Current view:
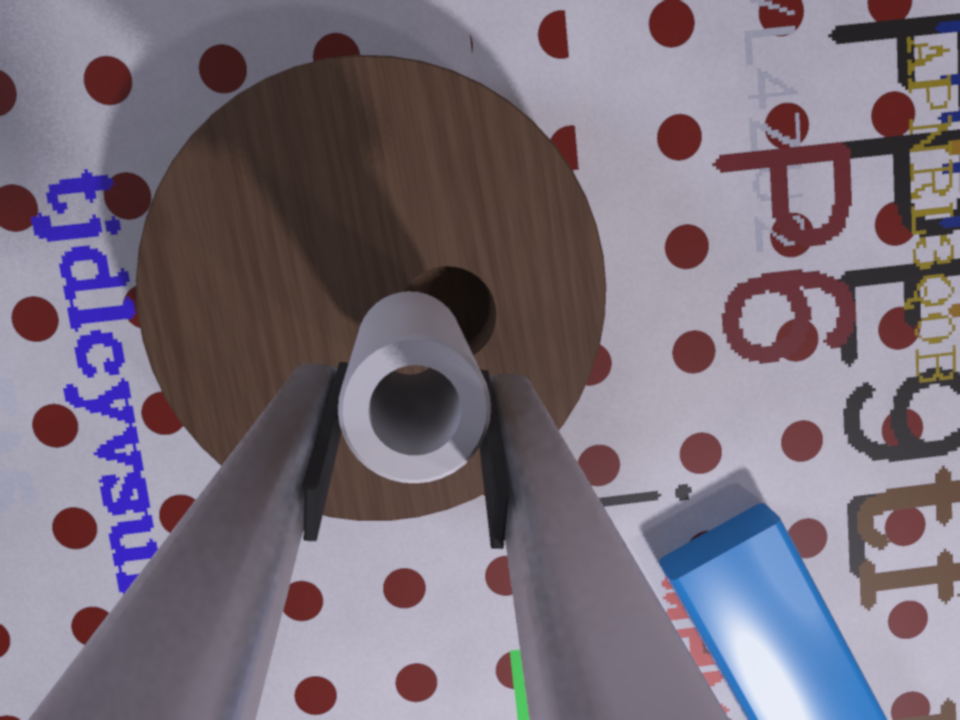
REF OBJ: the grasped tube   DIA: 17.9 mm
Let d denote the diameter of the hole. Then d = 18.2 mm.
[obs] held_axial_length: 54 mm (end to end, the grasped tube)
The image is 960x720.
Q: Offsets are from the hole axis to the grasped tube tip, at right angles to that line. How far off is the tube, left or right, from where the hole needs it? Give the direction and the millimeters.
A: 7 mm left
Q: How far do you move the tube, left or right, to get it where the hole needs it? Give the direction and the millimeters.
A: 7 mm right
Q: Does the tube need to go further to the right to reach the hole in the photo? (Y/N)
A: Y
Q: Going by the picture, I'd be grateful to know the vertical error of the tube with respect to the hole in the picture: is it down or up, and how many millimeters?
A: Down, 3 mm
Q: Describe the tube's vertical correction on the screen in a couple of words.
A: Move it up
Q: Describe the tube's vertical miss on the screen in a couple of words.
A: Too far down
